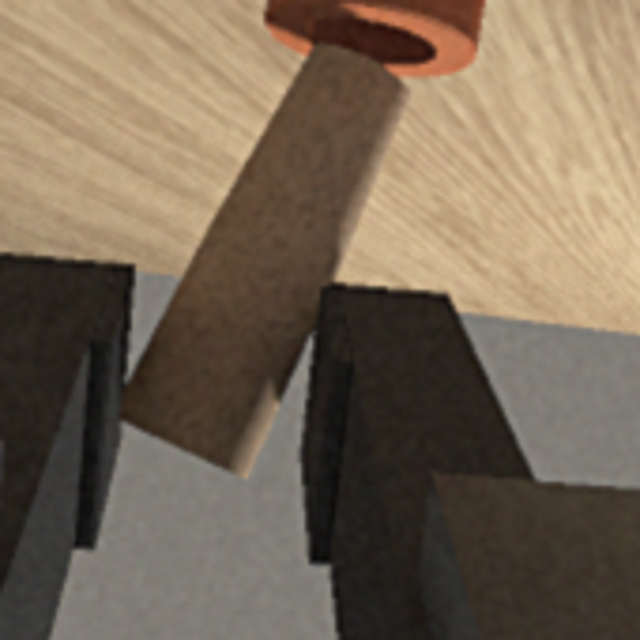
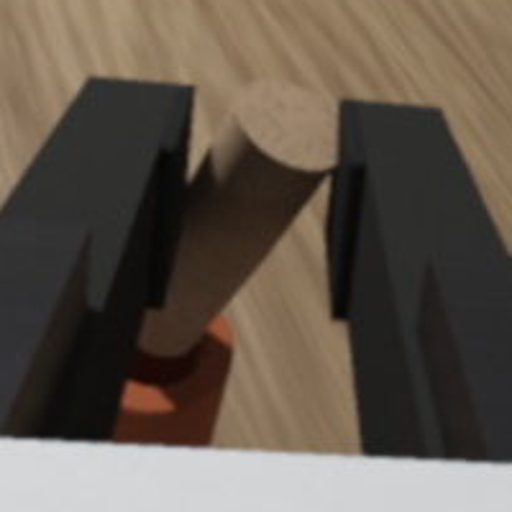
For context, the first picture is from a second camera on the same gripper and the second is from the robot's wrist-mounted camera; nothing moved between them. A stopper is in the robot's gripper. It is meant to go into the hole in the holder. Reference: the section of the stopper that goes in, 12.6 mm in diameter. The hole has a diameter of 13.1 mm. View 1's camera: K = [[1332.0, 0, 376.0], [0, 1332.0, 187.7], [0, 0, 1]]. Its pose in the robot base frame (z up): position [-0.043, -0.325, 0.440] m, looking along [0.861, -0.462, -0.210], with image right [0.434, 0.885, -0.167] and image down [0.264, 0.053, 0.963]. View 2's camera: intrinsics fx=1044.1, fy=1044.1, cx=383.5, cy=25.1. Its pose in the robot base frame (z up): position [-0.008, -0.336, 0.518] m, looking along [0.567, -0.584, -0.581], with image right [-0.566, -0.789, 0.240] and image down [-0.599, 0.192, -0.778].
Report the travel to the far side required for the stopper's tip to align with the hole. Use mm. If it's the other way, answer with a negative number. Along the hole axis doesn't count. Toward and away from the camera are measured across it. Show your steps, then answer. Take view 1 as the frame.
View 1: tip at (360, 72), hole at (369, 43)
View 2: tip at (161, 320), hole at (156, 342)
Let g be the gap along the axis, d the offset away from view 1's camera, and s the offset to the right in view 1
s ≈ -0.3 mm
In view 1 it looks 2.9 mm out along the axis: 0.95 g + 0.31 d = 2.9
In view 2 it looks 2.8 mm out along the axis: 0.58 g + 0.81 d - 0.07 s = 2.8
Solving: g = 2.5 mm, d = 1.6 mm
So: -1.6

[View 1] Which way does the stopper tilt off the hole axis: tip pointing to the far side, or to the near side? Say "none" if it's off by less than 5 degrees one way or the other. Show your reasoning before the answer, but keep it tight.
If it were straight, the stopper would be seen about 73° from end-on
It's seen about 73° from end-on
Its tail end leans 73 - 73 = 0°
So: none
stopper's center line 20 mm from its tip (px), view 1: (268, 261)
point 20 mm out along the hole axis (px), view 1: (331, 250)
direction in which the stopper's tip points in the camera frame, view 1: [0.42, -0.88, 0.21]
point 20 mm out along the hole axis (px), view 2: (175, 241)
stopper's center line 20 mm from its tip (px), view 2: (224, 225)
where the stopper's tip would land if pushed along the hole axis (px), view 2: (159, 332)
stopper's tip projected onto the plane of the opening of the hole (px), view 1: (365, 47)
